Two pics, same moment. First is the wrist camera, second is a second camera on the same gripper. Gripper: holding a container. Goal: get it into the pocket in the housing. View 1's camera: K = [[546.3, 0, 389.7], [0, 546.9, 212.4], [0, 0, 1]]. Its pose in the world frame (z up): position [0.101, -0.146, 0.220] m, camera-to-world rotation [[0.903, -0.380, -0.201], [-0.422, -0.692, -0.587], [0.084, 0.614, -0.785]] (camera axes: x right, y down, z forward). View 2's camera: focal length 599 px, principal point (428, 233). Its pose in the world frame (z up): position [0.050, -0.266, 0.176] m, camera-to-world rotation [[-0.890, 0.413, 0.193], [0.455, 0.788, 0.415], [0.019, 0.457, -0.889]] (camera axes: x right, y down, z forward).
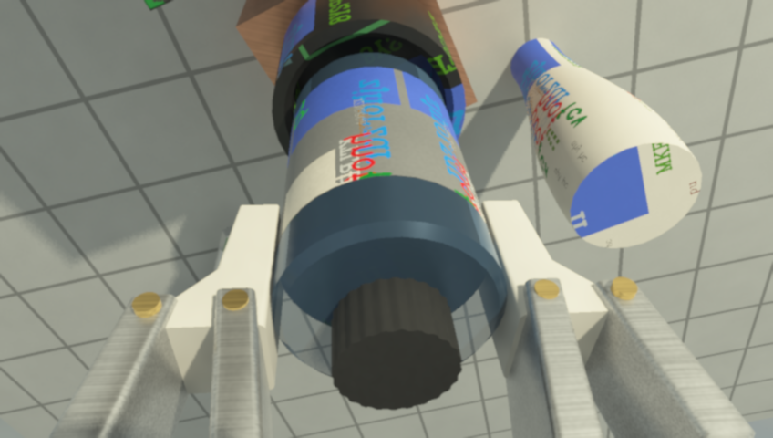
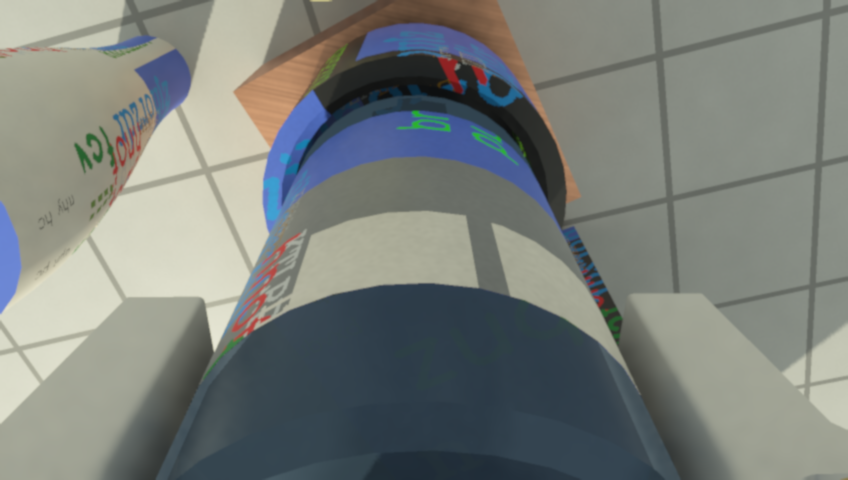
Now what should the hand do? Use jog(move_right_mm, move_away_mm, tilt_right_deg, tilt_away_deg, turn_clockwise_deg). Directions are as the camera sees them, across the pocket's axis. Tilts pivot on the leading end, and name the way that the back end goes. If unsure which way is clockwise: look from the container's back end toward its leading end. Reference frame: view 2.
jog(-0.1, 0.8, 0, 0, 0)

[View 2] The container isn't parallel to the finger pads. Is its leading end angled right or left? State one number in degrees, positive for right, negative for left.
-0.2
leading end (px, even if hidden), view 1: (370, 123)
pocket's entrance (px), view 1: (370, 116)
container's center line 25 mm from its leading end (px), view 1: (375, 168)
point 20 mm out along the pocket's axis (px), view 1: (374, 150)
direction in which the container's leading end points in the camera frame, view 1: [-0.08, -0.61, 0.78]
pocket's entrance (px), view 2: (415, 209)
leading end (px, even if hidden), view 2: (415, 212)
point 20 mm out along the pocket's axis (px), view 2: (415, 260)
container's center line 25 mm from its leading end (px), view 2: (416, 281)
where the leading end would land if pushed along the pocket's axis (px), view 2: (415, 205)
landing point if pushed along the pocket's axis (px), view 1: (369, 118)
